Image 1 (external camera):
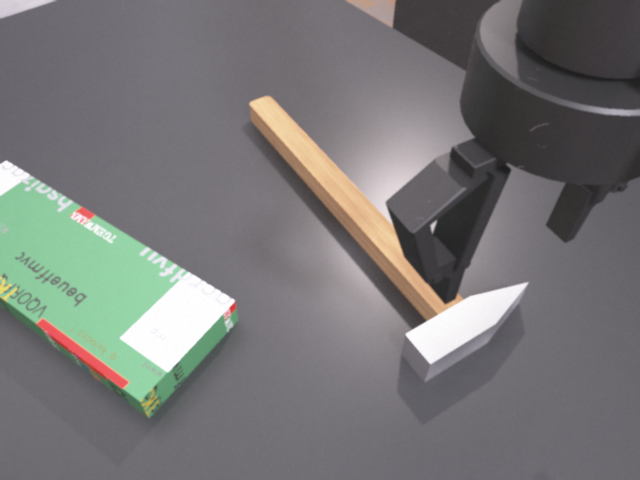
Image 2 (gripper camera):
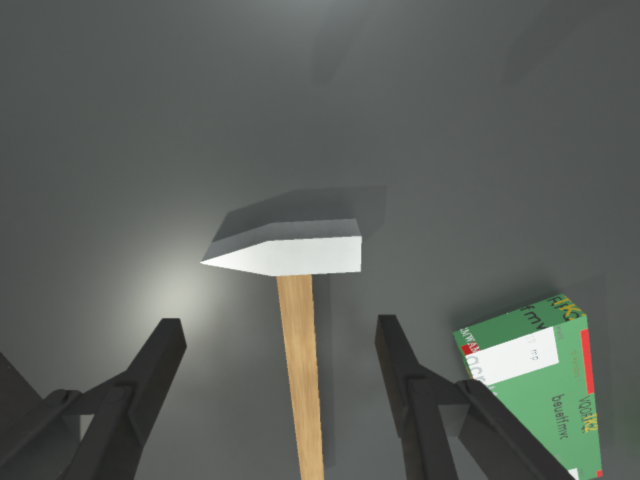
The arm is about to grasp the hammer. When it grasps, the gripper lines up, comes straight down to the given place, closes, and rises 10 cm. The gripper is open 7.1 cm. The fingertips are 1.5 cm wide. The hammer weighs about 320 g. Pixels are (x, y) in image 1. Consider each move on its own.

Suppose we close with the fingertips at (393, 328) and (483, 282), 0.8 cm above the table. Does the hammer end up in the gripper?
Yes.

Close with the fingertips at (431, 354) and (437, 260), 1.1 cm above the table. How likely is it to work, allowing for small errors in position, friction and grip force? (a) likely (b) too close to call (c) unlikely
c

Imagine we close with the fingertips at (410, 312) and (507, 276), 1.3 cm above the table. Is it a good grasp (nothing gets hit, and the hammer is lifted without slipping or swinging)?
Yes.

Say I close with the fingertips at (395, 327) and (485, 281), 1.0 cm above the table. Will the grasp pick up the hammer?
Yes

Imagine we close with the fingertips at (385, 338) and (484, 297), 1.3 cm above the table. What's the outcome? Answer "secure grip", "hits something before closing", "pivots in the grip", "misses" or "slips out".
hits something before closing

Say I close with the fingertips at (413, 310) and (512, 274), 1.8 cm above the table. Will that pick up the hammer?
No
